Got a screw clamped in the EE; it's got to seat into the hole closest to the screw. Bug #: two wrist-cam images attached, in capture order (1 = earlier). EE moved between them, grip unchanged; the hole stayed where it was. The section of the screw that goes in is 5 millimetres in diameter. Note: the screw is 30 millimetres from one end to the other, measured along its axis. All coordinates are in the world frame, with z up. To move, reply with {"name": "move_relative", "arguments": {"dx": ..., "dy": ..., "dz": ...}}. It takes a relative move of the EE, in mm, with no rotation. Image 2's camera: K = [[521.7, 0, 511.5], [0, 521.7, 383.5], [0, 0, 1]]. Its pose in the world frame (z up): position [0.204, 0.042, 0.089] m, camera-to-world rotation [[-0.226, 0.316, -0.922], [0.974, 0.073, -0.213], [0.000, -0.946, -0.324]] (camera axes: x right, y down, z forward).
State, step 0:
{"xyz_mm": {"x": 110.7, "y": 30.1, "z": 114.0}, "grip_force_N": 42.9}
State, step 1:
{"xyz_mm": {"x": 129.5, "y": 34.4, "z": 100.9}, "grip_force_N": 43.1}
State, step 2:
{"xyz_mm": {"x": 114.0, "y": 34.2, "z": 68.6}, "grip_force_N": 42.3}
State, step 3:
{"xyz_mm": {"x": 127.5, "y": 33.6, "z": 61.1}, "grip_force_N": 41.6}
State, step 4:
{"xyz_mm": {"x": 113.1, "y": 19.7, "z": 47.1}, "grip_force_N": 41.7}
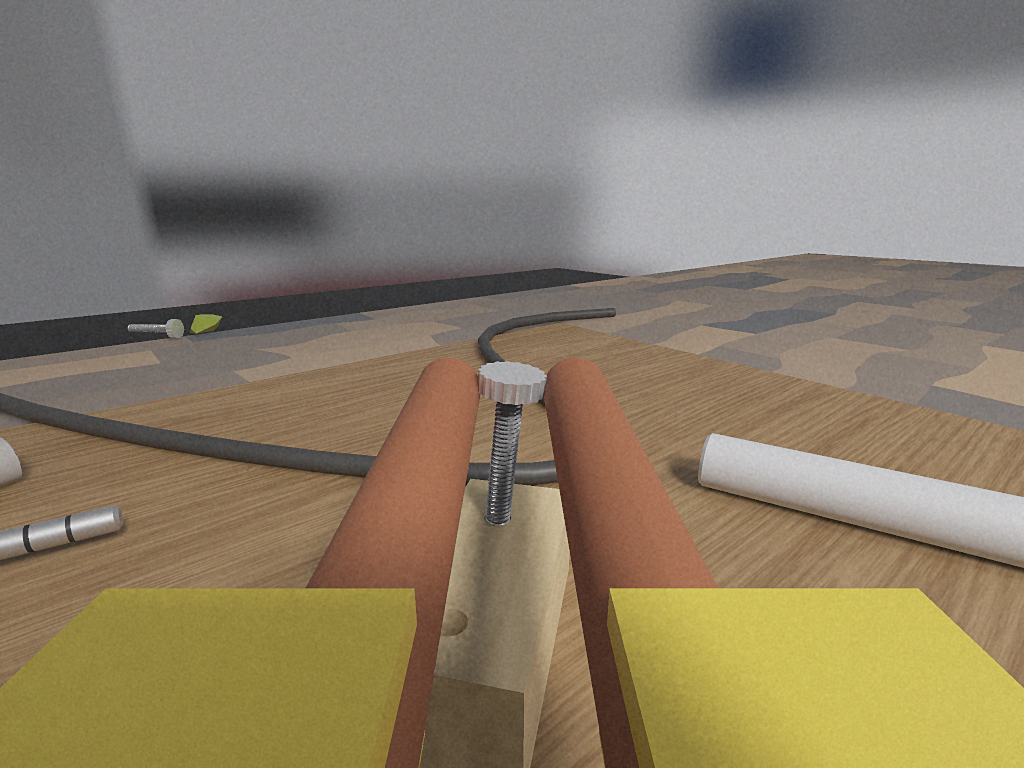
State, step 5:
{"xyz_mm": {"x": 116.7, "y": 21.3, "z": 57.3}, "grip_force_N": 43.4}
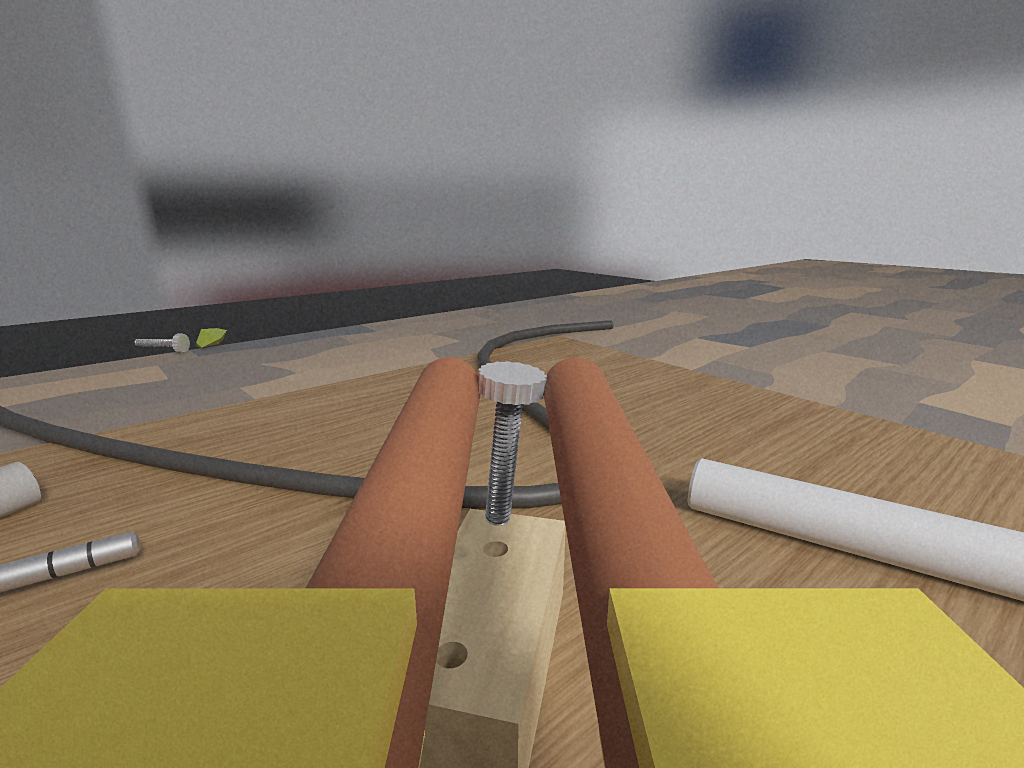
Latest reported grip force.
43.4 N
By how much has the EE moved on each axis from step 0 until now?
{"x": 6.0, "y": -8.8, "z": -56.7}
